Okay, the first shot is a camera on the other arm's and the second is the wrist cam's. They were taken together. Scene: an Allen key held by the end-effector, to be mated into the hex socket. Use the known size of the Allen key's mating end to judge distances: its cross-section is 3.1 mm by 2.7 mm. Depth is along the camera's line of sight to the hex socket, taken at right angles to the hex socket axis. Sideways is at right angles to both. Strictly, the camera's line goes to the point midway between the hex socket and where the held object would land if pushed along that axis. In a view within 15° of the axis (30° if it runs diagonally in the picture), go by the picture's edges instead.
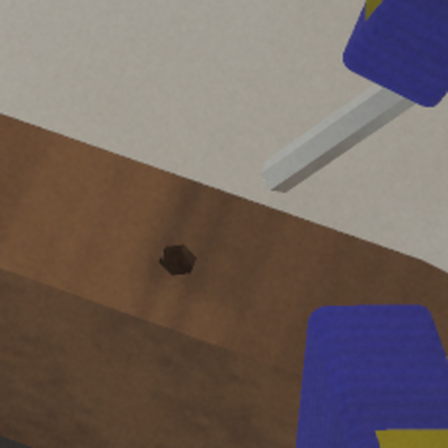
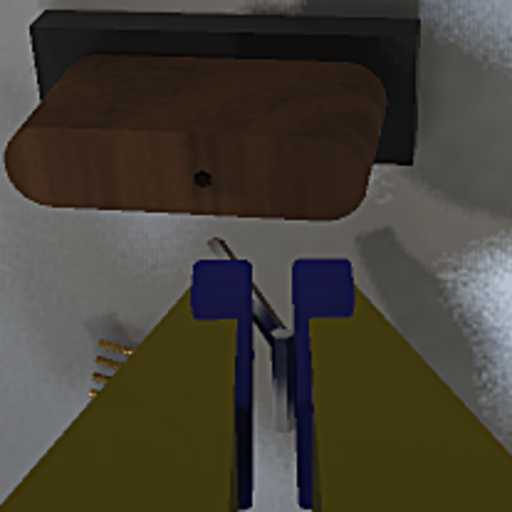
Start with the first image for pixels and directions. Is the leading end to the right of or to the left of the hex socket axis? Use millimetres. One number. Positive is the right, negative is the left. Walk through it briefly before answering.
Leading end at (274, 177), hex socket at (178, 260)
Gap along the axis ≈ 19.5 mm
Pushed straight in, it lands at (240, 293)
Its miss has a component of 68.8 px to the right
Scale that way ≈ 11.24 px/mm
Offset = 68.8 / 11.24 = 6.1 mm
Final answer: 6.1
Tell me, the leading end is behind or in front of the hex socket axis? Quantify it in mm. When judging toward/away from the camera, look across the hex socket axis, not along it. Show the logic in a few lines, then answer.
The first image: leading end at (274, 177), hex socket at (178, 260)
The second image: leading end at (214, 245), hex socket at (202, 179)
Let g be the gap along the axis, d the offset away from the first image's camera, and s the offset to the right in the first image
s ≈ 6.1 mm
In the first image it looks 8.4 mm out along the axis: 0.52 g + 0.86 d - 0.02 s = 8.4
In the second image it looks 8.4 mm out along the axis: 0.51 g - 0.72 d - 0.47 s = 8.4
Solving: g = 19.5 mm, d = -1.9 mm
Final answer: in front, 1.9 mm
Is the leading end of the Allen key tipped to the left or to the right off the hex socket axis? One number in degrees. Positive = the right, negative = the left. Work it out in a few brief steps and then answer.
Leading end at (274, 177)
10 mm back along its center line: (351, 124)
If it were straight, that would be at (293, 110)
The difference has a component of 59.6 px to the right
At about 12.78 px/mm, that's 59.6 / 12.78 = 4.7 mm
Its rear end leans asin(4.7 / 10) = 28° that way, so its leading end points to the left
Final answer: -28
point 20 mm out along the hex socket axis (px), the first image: (207, 138)
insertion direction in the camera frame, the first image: [-0.01, 0.45, 0.89]
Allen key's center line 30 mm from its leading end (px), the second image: (270, 325)
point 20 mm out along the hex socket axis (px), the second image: (174, 238)
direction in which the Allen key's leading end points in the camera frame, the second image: [-0.28, -0.40, 0.87]
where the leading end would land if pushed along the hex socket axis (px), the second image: (239, 187)
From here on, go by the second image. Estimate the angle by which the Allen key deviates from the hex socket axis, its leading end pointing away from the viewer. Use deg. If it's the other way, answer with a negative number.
20
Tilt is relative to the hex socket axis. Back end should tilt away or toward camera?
away
